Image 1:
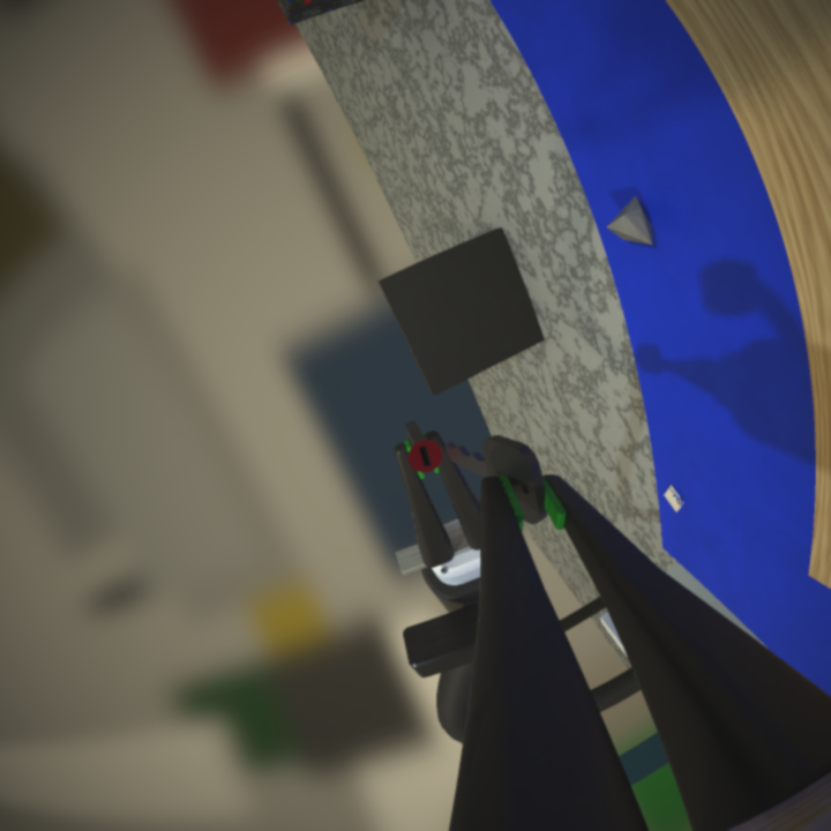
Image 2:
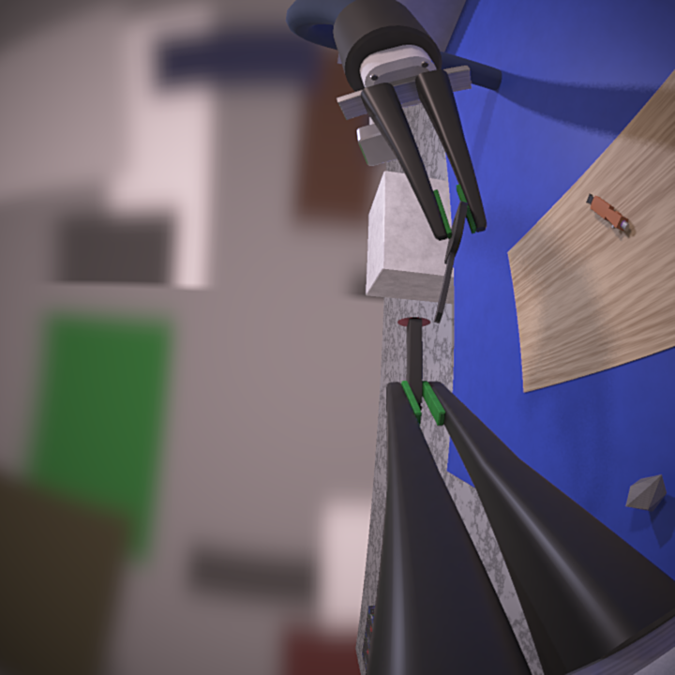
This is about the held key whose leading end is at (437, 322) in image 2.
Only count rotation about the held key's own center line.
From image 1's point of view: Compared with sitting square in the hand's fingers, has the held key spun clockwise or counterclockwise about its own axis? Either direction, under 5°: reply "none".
counterclockwise
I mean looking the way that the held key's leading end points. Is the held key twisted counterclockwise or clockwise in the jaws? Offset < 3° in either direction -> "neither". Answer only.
counterclockwise
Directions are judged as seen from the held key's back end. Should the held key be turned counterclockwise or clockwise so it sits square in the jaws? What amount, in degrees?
clockwise, 16°
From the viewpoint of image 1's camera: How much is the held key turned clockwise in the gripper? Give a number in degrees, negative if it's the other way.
-16
